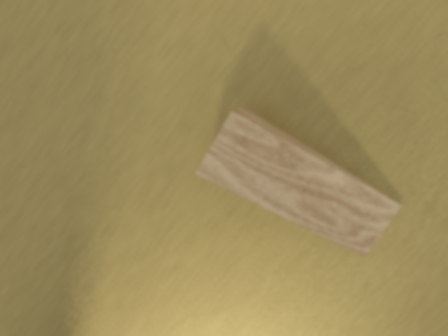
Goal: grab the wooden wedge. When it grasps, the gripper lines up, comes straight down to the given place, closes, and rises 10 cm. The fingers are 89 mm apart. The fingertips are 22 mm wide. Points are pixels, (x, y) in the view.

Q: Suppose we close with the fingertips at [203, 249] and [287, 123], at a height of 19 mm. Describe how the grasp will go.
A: It's held firmly, and lifts cleanly.
